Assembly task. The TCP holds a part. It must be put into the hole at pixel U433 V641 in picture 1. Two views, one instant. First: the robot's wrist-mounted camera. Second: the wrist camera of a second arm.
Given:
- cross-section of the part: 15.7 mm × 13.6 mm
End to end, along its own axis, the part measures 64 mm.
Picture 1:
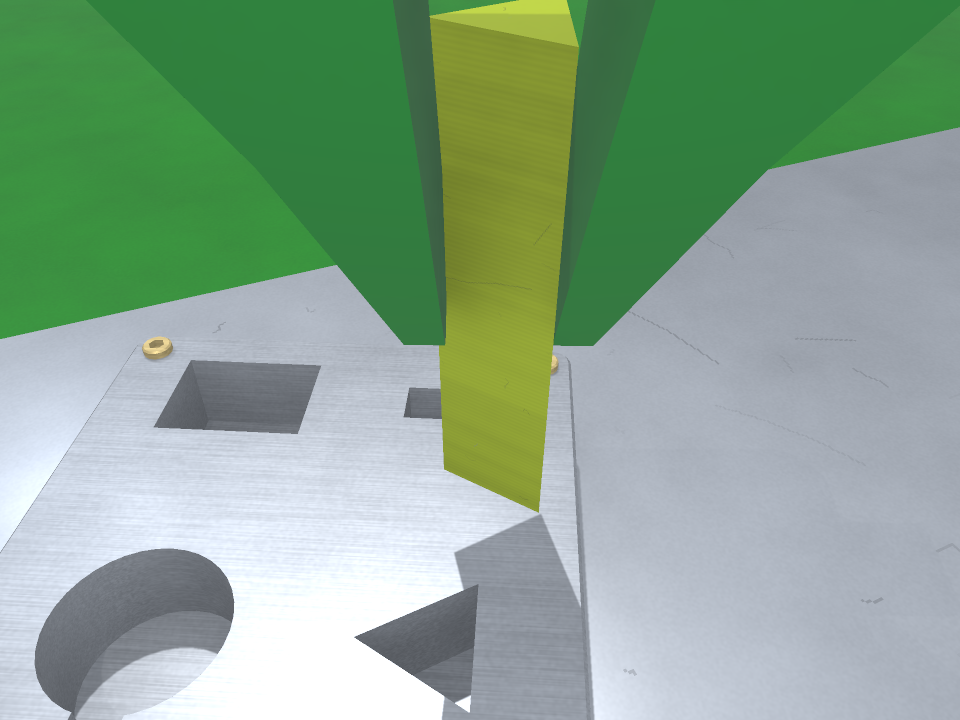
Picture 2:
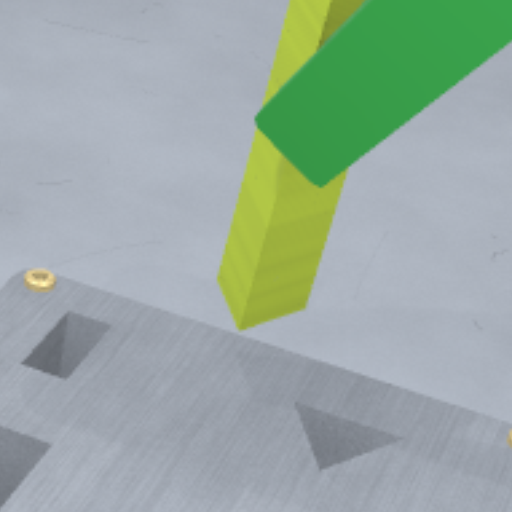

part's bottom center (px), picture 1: [505, 469]
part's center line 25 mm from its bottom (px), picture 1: [510, 339]
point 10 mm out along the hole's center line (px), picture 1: [431, 599]
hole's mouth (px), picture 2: [339, 436]
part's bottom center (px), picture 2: [253, 306]
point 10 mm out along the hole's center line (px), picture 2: [354, 385]
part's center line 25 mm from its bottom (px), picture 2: [292, 169]
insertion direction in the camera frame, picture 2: [-0.10, 0.75, 0.65]
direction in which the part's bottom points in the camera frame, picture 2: [-0.14, 0.74, 0.66]
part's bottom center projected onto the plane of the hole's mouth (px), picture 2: [238, 371]
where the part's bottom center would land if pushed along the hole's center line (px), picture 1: [503, 525]
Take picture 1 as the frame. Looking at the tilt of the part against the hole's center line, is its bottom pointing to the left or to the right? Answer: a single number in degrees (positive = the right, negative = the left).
0
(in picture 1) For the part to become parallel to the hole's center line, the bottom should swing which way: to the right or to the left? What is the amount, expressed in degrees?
0°
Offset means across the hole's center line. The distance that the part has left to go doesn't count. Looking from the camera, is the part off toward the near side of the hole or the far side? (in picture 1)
Far side
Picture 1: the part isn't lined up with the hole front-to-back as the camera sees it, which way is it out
back, away from the camera
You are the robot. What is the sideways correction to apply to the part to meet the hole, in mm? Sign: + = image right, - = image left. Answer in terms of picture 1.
-10 mm
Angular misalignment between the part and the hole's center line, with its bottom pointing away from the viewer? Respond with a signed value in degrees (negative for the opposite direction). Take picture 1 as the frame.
2
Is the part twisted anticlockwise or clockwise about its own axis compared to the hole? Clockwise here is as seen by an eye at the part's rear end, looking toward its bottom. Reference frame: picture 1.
anticlockwise
